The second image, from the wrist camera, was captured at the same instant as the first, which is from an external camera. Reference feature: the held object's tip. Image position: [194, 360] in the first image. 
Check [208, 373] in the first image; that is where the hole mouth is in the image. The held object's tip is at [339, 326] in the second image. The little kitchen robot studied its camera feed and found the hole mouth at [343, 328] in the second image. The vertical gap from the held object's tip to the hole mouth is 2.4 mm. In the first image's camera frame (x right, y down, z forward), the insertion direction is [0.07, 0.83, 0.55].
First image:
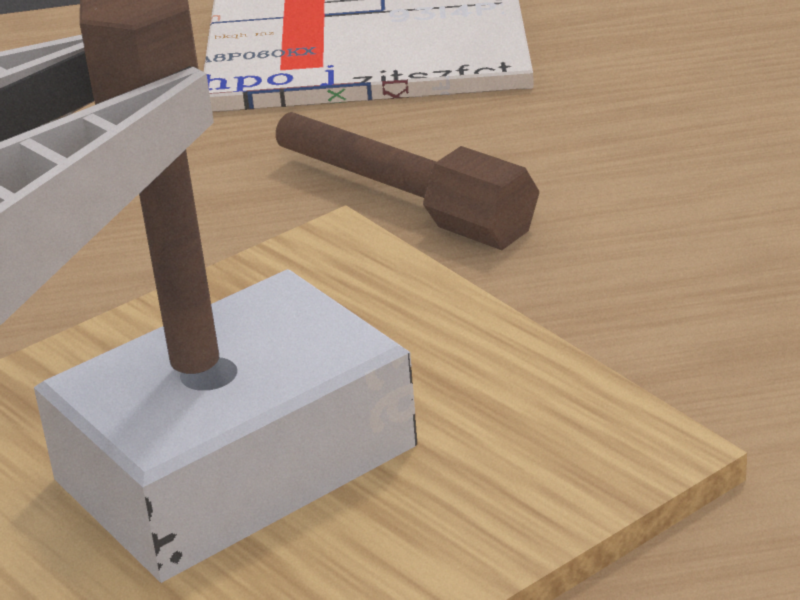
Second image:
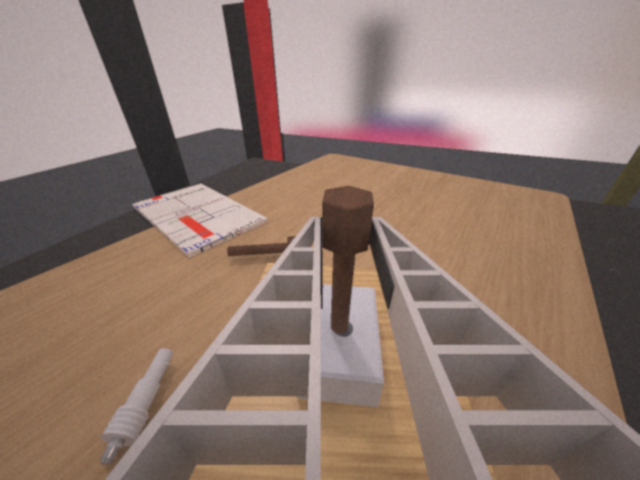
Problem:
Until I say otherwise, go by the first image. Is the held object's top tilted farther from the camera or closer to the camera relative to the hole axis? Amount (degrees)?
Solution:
Closer, 1°
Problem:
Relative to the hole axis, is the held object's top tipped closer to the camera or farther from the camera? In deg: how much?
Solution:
Closer, 1°
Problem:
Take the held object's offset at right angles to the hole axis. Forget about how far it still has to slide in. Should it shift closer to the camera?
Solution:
Yes
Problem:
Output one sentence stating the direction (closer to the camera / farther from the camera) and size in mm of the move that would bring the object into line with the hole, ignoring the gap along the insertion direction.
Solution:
Move it 1.1 mm closer to the camera.
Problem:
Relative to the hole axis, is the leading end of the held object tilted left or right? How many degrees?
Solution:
Right, 1°
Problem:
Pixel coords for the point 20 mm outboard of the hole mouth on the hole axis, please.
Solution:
[193, 277]
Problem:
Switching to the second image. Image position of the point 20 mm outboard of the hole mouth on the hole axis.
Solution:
[345, 299]
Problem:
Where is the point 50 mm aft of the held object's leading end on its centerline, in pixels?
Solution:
[345, 241]
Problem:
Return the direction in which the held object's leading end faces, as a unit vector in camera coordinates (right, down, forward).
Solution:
[0.00, 0.82, 0.57]
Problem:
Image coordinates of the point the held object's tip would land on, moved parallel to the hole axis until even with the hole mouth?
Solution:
[339, 329]
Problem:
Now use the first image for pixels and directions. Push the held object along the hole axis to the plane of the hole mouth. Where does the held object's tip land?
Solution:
[196, 371]
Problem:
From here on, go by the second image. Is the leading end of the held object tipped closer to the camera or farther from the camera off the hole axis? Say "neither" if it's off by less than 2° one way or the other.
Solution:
neither
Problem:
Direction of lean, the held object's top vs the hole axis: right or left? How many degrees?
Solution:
Right, 1°
